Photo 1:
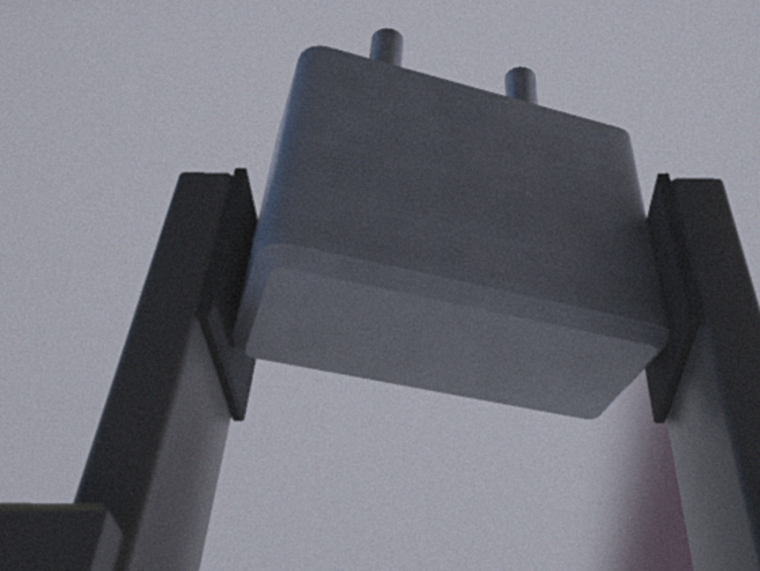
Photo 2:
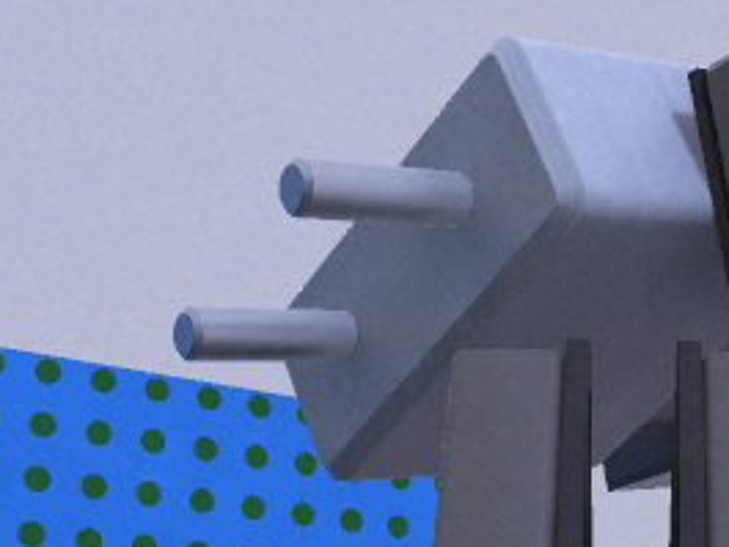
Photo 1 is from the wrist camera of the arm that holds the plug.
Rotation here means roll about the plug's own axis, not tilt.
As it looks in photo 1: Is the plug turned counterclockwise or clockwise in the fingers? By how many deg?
19° clockwise
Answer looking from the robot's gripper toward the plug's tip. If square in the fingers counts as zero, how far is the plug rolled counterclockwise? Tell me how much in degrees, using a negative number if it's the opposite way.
-19
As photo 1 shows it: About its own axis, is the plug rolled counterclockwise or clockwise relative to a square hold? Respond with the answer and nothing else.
Clockwise
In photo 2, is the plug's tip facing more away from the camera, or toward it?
Toward
